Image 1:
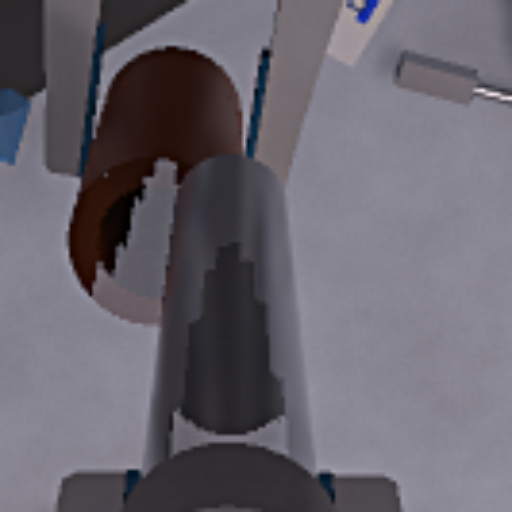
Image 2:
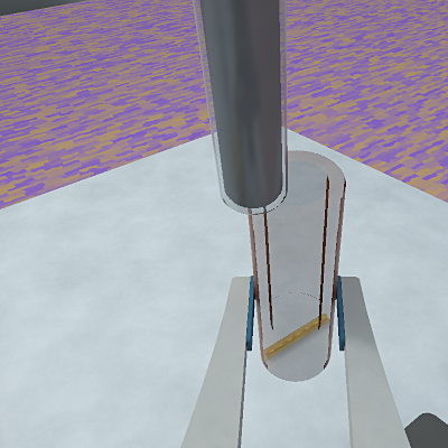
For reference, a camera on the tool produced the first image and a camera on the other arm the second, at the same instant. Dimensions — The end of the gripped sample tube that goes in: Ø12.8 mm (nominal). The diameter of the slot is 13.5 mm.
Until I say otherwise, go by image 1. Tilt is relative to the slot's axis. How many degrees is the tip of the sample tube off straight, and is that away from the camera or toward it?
2.3°, away from the camera
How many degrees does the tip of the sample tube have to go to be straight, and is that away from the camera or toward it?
2.3°, toward the camera
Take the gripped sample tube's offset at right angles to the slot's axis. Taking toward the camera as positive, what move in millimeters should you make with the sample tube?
-6 mm
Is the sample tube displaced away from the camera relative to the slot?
No
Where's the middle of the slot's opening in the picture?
[155, 242]
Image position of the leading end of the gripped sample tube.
[231, 208]
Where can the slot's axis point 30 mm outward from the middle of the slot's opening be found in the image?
[143, 329]
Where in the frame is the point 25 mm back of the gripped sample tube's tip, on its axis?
[230, 267]
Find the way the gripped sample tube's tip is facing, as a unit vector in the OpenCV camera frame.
[0.01, -0.35, 0.94]
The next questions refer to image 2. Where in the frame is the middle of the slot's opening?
[295, 182]
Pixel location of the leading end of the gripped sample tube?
[254, 192]
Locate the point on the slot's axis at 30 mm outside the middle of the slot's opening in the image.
[295, 39]
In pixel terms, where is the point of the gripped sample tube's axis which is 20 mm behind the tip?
[247, 103]
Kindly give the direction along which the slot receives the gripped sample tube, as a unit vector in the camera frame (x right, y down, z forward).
[0.00, 0.64, 0.77]
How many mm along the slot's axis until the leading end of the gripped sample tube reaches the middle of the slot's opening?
3 mm
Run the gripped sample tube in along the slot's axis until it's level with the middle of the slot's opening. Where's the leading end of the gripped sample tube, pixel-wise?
[254, 203]
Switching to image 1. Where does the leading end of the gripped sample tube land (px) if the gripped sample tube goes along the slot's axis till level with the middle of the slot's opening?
[231, 201]
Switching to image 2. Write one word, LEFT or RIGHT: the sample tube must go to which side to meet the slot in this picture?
RIGHT
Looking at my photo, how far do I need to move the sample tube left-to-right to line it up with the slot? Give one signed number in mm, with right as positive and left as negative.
+8 mm
